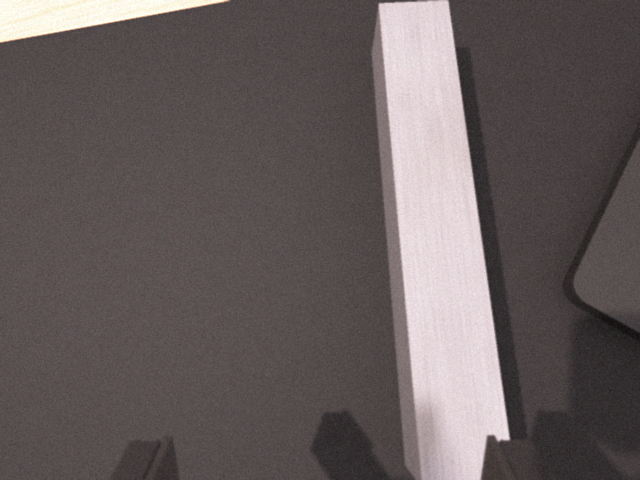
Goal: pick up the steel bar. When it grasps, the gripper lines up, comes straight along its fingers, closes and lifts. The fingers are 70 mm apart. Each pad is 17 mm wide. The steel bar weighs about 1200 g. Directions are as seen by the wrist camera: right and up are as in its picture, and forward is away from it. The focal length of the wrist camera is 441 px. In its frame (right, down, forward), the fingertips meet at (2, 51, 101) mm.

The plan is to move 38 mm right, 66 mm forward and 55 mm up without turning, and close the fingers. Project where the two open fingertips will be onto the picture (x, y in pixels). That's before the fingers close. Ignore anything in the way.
(332, 230) and (517, 228)

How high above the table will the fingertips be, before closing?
21 mm

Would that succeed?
Yes
